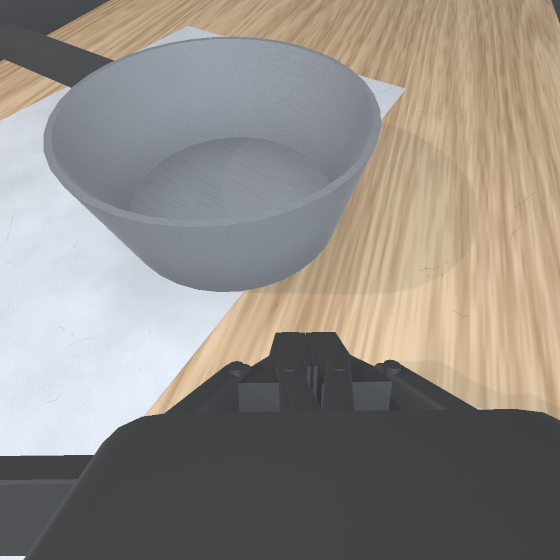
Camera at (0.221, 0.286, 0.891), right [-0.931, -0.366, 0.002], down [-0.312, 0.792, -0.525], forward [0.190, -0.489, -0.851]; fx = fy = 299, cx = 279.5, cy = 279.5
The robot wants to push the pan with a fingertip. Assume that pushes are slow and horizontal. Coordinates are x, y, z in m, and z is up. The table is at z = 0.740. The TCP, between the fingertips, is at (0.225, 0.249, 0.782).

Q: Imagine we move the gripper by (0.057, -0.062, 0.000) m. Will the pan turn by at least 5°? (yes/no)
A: no

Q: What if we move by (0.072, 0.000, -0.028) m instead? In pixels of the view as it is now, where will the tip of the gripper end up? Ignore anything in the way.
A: (165, 318)

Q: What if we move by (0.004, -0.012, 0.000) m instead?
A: (304, 321)

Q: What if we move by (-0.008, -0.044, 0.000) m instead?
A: (354, 268)

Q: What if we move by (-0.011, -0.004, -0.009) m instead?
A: (333, 360)

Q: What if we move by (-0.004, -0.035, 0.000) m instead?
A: (340, 281)

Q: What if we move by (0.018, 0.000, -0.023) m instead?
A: (264, 354)
